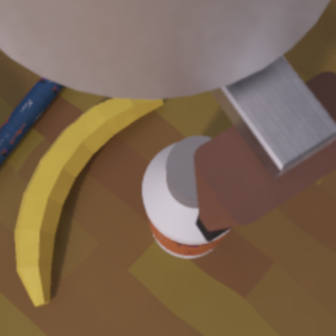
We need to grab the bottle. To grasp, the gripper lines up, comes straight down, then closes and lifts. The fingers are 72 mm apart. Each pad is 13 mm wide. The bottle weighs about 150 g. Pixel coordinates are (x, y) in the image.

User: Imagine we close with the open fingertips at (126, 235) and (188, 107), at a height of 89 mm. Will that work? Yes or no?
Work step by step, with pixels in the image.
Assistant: Way in: clear.
The fingers overlap it by 31 mm from their tips.
They meet a corner or a slope.
That's too steep for friction to hold.
Answer: No
